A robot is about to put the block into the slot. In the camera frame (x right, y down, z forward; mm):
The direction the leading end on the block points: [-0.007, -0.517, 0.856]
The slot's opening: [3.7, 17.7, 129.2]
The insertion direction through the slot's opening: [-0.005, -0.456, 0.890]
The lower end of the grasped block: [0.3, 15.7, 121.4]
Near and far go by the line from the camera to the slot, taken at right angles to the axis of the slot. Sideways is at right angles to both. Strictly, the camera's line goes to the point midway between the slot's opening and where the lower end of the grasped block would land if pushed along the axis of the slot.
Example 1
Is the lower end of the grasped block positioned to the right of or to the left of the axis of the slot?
Left
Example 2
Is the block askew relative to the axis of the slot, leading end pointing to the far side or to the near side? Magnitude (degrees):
4° to the near side
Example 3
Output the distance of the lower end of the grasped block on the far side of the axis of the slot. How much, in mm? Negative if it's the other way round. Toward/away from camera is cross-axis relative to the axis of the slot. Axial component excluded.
-5.5
